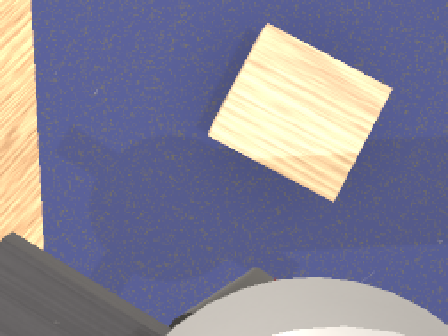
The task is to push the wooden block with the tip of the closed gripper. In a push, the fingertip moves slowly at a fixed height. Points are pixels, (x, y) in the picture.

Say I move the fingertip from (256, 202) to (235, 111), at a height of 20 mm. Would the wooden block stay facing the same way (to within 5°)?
No
